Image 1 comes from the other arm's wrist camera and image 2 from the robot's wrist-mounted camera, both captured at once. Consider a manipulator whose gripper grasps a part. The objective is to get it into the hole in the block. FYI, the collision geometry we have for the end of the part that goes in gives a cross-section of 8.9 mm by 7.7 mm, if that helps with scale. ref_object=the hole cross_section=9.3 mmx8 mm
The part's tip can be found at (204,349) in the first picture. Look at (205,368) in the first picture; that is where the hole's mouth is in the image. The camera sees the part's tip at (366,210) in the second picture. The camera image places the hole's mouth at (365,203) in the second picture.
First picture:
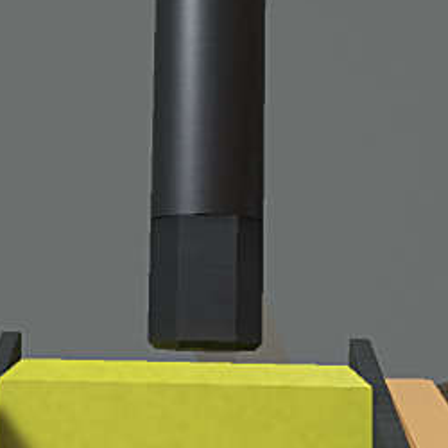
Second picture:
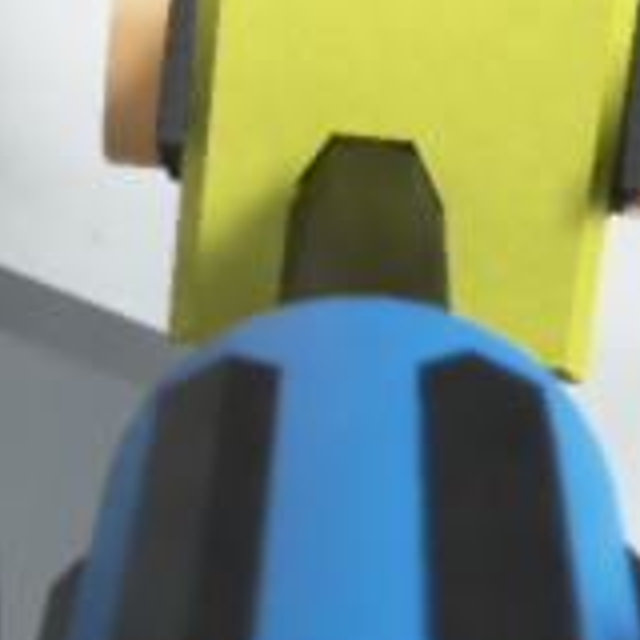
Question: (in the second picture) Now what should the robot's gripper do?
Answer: It's lined up and straight, so guide it straight in.
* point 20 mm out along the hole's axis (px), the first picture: (209,114)
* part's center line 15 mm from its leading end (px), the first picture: (207,159)
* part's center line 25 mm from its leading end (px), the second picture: (363,364)
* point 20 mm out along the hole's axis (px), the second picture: (362,321)
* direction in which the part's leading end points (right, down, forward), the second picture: [0.03, -0.31, 0.95]
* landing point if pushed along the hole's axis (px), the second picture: (366,202)
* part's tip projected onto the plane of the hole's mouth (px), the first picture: (204,368)
